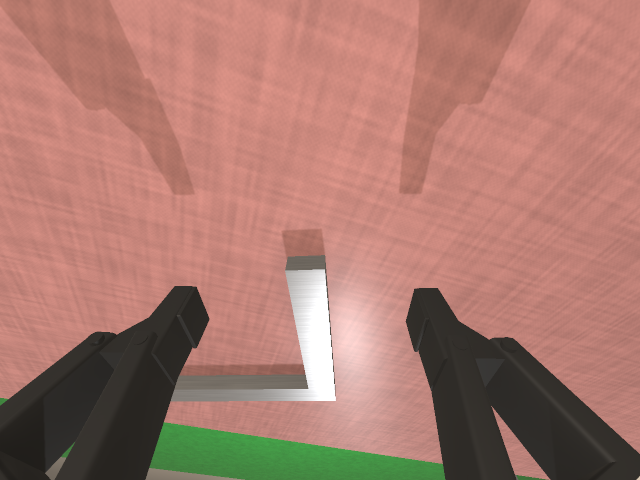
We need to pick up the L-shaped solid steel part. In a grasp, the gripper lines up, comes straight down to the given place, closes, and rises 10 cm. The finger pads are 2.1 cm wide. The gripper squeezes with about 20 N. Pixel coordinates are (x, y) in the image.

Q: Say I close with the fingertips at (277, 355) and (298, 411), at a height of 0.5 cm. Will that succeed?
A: Yes
